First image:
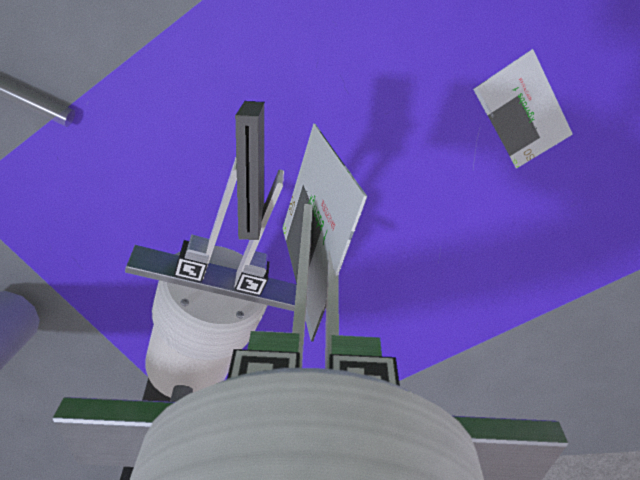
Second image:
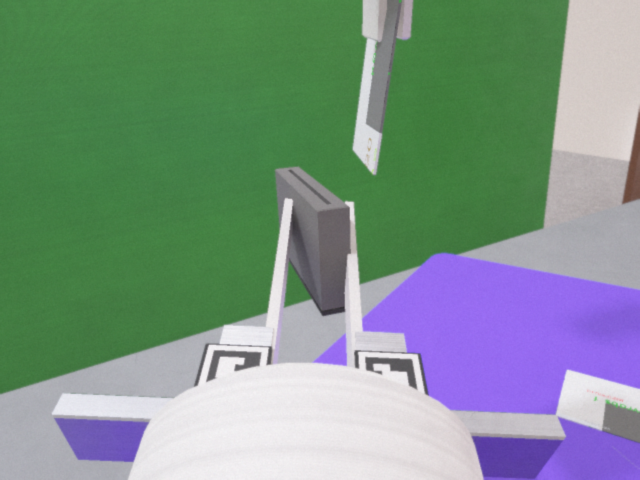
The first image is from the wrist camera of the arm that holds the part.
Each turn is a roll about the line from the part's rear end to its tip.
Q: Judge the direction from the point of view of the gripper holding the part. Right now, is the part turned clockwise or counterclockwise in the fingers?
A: Clockwise
